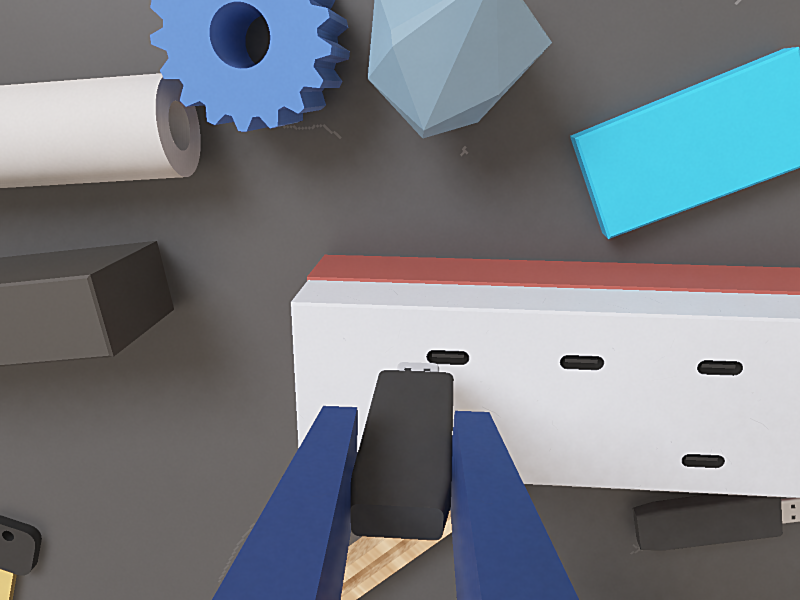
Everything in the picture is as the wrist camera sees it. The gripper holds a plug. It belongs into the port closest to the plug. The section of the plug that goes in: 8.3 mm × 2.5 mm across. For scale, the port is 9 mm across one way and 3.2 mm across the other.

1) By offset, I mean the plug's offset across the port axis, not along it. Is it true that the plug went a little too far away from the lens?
No

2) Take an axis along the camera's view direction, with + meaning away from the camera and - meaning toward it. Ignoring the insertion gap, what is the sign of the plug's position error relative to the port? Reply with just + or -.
-

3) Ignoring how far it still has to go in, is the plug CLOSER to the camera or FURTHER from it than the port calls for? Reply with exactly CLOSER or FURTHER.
CLOSER

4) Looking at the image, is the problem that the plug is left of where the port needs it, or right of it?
It's left of it.

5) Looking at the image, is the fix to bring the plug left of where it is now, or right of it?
The fix is to bring it right.
